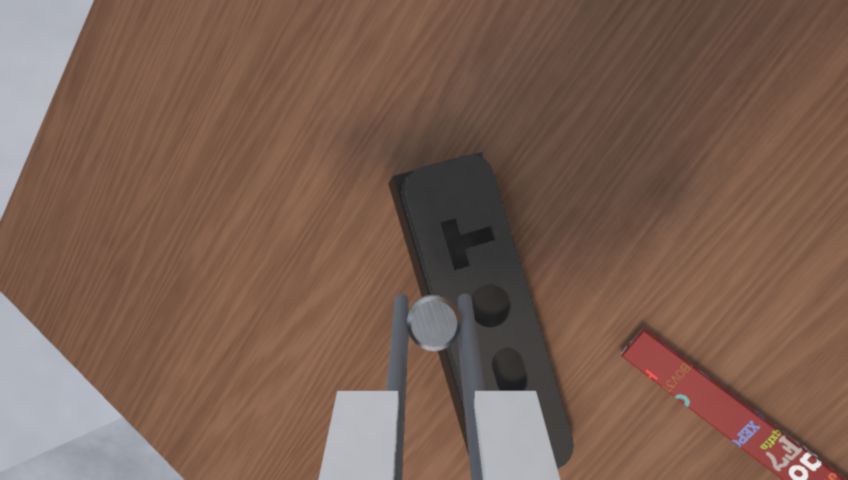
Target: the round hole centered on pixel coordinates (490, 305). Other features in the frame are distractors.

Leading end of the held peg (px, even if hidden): x=432, y=317
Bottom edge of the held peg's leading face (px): x=432, y=336
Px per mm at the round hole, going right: 2.2
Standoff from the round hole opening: 41 mm
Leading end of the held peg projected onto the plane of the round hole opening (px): x=414, y=311
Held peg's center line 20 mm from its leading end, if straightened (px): x=443, y=320
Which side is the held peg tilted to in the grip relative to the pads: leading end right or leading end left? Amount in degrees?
0.0 deg
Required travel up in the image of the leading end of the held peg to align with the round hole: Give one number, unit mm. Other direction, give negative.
2
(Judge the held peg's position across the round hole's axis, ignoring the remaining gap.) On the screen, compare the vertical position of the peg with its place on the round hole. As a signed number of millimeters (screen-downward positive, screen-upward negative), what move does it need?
-2 mm
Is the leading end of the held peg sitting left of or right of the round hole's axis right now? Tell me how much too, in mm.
34 mm left
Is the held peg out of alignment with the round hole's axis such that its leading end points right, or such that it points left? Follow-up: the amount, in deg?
9.8 deg right
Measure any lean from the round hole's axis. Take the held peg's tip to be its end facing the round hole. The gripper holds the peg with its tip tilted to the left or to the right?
The tip is tilted to the right.
